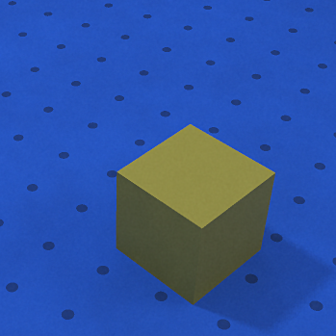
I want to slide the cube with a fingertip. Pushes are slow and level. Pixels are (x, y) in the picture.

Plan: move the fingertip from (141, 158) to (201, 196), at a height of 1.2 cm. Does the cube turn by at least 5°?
Yes.
